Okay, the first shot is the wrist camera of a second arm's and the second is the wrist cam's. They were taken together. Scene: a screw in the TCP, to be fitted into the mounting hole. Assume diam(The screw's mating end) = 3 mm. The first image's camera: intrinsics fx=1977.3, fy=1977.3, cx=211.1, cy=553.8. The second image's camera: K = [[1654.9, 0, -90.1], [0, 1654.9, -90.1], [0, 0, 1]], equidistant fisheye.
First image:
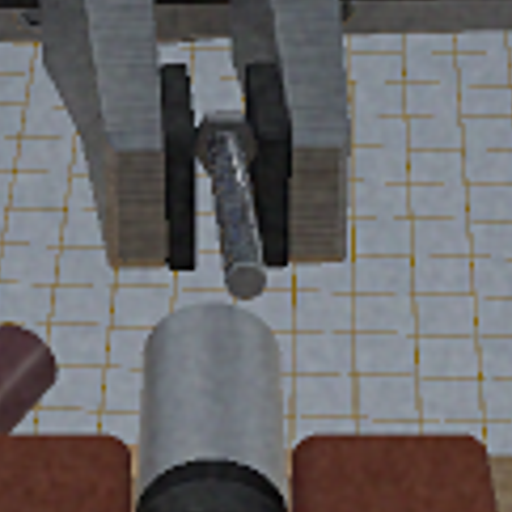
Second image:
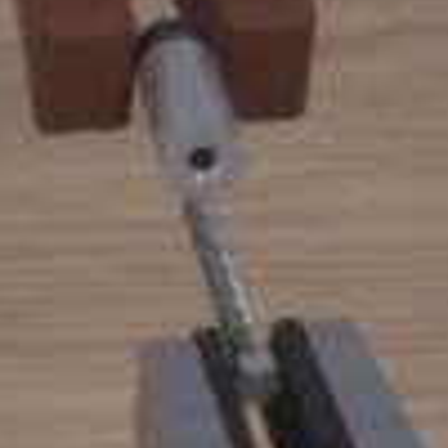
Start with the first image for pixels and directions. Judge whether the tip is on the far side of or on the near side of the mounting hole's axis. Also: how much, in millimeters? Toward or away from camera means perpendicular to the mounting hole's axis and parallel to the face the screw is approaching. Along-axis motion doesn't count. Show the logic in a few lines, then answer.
The first image: tip at (245, 282), mounting hole at (211, 361)
The second image: tip at (195, 202), mounting hole at (204, 163)
Let g be the gap along the axis, d the offset away from the first image's camera, and s the offset to the right in the first image
s ≈ 2.4 mm
In the first image it looks 5.5 mm out along the axis: 0.56 g - 0.83 d + 0.01 s = 5.5
In the second image it looks 3.5 mm out along the axis: 0.6 g + 0.76 d - 0.25 s = 3.5
Solving: g = 8.2 mm, d = -1.1 mm
Answer: near side, 1.1 mm
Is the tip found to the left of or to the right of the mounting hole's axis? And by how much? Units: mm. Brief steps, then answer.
Tip at (245, 282), mounting hole at (211, 361)
Gap along the axis ≈ 8.1 mm
Pushed straight in, it lands at (247, 347)
Its miss has a component of 36.1 px right
Scale that way ≈ 15.0 px/mm
Offset = 36.1 / 15.0 = 2.4 mm
Answer: right, 2.4 mm
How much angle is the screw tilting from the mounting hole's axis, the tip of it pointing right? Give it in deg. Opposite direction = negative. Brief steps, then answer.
Tip at (245, 282)
20 mm back along its center line: (227, 163)
If it were straight, that would be at (242, 146)
The difference has a component of 14.9 px left
At about 12.88 px/mm, that's 14.9 / 12.88 = 1.2 mm
Its back end leans asin(1.2 / 20) = 3° that way, so its tip points right
Answer: 3
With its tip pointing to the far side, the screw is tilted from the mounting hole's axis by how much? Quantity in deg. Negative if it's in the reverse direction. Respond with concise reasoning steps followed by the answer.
Tip at (245, 282)
20 mm back along its center line: (227, 163)
If it were straight, that would be at (242, 146)
The difference has a component of 17.1 px to the far side
At about 11.6 px/mm, that's 17.1 / 11.6 = 1.5 mm
Its back end leans asin(1.5 / 20) = 4° that way, so its tip points to the near side
Answer: -4
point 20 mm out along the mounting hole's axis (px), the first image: (211, 211)
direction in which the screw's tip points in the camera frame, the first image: [0.06, 0.57, -0.82]
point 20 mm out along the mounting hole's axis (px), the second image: (240, 286)
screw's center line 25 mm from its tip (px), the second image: (256, 387)
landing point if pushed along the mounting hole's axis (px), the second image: (182, 155)
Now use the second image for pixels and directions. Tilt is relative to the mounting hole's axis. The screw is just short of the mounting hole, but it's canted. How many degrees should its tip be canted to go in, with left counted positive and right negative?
-2°
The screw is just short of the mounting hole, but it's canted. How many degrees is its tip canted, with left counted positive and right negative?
+2°
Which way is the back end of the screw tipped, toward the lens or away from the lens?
Away from the lens
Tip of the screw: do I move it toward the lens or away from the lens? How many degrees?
Away from the lens, 5°
